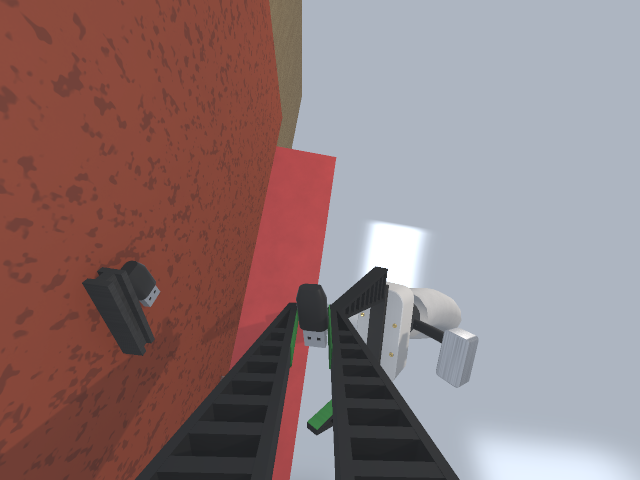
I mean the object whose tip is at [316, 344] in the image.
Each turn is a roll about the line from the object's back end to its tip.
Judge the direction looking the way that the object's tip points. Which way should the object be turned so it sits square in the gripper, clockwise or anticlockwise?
anticlockwise

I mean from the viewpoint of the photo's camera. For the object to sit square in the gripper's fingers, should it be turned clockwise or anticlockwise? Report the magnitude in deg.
anticlockwise, 15°

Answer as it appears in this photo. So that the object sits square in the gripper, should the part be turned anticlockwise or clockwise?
anticlockwise
